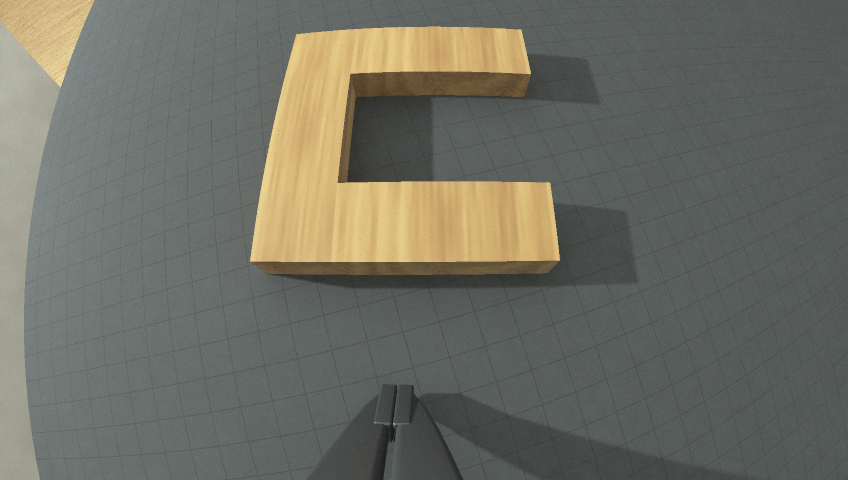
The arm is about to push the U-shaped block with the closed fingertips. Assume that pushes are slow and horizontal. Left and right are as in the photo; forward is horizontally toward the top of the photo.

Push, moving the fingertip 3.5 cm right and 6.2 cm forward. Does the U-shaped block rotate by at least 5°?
Yes
